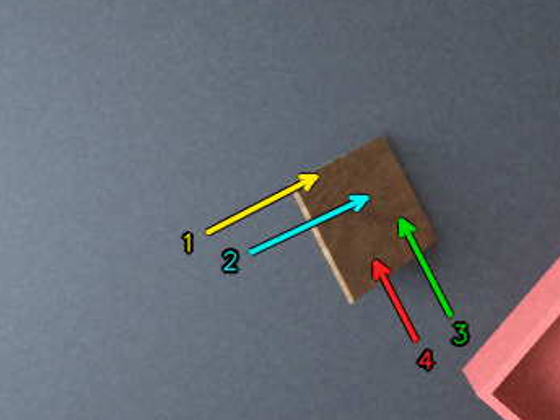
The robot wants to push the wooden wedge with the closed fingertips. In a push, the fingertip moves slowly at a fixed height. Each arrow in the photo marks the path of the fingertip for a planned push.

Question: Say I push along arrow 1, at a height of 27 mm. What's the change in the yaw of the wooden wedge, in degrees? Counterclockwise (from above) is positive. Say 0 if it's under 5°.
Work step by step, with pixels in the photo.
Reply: The push goes from (208, 232) to (315, 176).
In the photo, it goes mostly right.
The center of mass is at (353, 219).
The push's line passes above the center of mass.
Pushing right, above the center of mass, turns it clockwise.
Answer: -29
